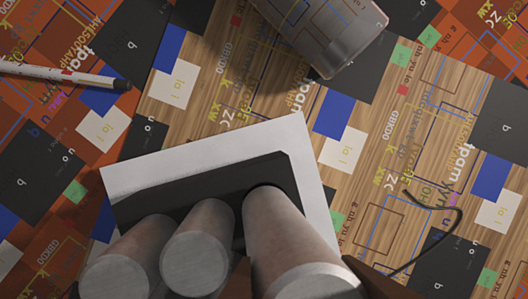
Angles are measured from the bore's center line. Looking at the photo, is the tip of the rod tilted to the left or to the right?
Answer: To the left.

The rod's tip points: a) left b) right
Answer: a

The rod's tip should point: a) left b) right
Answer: b
